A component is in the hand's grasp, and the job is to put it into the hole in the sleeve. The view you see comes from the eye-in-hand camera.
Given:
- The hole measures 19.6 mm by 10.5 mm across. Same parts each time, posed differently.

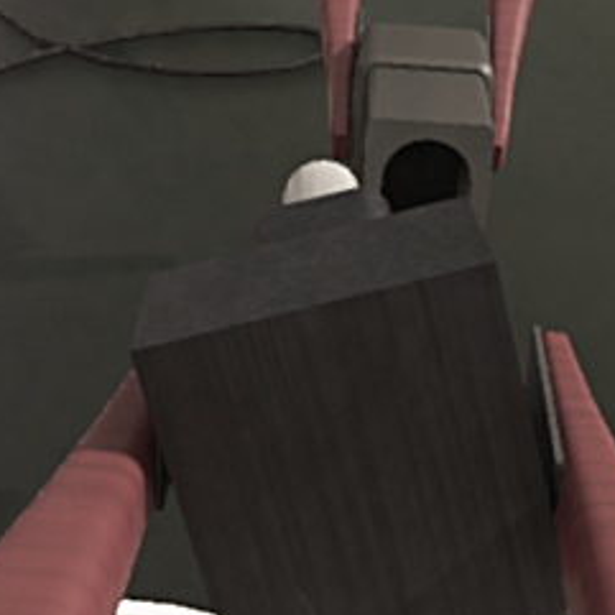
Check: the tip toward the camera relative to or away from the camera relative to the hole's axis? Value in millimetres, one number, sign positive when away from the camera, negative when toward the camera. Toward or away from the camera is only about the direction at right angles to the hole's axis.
0.9
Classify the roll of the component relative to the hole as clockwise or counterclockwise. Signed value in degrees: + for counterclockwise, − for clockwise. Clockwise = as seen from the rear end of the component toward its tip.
17
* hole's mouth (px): (423, 218)
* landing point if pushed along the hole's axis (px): (332, 223)

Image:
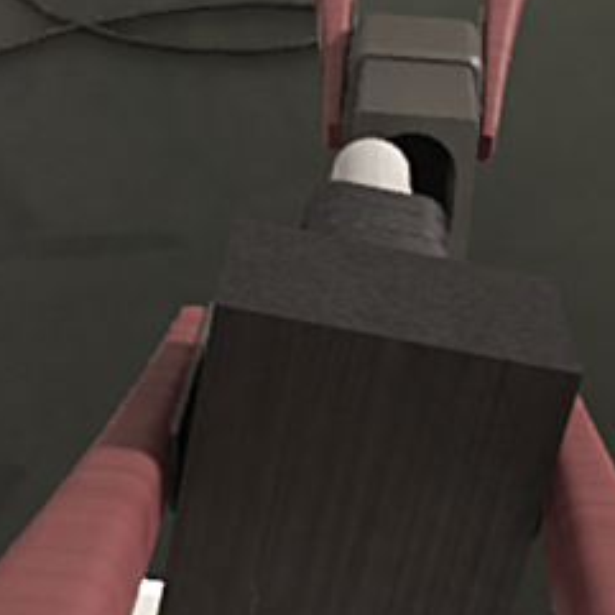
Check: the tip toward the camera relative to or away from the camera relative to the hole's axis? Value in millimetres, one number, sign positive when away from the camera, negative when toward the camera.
-2.3
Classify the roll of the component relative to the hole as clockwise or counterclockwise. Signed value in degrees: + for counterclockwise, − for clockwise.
-8
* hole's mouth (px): (409, 209)
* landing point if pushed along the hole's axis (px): (364, 189)
